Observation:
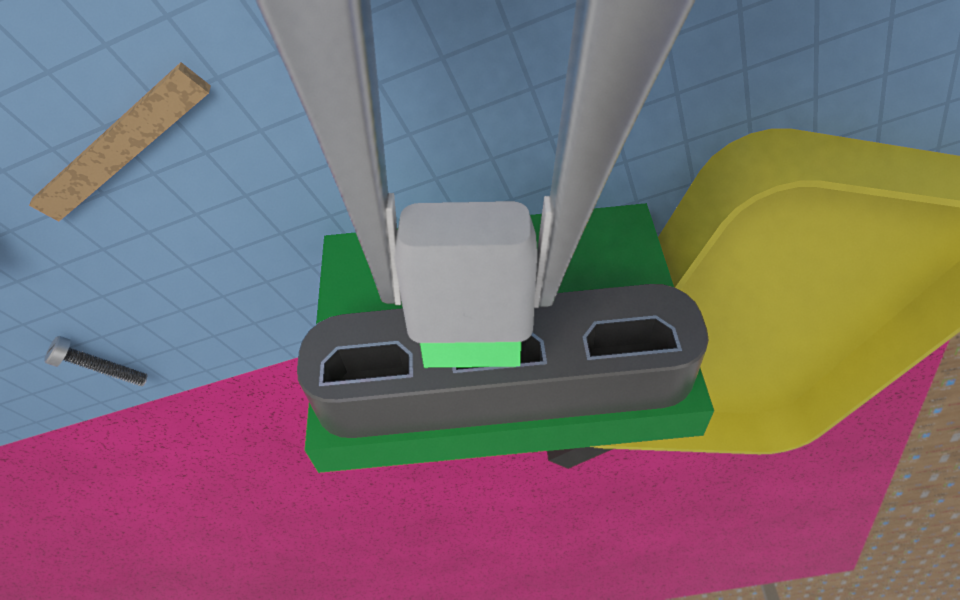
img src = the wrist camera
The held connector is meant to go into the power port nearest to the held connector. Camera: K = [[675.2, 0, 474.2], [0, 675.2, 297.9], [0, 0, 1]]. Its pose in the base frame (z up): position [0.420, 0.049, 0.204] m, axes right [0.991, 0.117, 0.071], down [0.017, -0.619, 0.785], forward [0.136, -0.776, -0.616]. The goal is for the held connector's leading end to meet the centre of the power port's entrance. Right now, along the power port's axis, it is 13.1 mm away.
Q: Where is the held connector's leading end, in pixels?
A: [472, 350]
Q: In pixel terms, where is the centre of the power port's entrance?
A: [497, 349]
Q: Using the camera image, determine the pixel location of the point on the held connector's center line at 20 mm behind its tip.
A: [468, 295]
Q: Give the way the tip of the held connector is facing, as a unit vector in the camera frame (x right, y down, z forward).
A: [0.03, 0.64, 0.77]
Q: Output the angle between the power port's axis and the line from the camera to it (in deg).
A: 34 deg
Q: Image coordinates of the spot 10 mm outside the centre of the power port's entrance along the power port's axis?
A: [496, 327]
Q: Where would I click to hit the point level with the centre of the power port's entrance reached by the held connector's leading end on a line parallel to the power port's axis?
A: [475, 379]
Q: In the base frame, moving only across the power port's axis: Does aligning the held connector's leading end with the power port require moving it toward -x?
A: no
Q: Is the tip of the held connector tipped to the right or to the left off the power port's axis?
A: left
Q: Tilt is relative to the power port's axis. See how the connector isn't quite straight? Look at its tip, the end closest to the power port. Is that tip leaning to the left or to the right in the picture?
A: Left
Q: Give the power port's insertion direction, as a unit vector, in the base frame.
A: [0.19, -0.98, 0.00]
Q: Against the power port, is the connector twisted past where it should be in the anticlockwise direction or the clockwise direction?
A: clockwise
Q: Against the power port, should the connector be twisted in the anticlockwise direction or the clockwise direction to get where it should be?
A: anticlockwise
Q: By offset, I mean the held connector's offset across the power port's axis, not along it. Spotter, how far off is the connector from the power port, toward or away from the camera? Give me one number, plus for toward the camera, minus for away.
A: +8 mm
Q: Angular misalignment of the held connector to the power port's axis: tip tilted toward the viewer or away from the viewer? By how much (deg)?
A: toward, 2 deg
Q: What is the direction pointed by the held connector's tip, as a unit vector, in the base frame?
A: [0.15, -0.99, 0.03]
